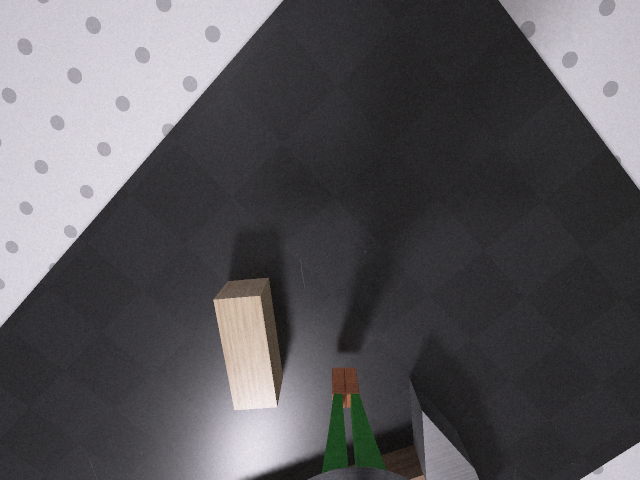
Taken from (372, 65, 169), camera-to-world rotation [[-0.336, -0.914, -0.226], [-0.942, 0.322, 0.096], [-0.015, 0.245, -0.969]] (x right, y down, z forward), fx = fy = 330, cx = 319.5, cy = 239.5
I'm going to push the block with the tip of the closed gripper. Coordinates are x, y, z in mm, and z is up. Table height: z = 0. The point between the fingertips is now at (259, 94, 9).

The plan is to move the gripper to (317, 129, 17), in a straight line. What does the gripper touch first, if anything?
The block

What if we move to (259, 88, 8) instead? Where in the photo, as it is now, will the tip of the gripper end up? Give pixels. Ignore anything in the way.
(355, 369)
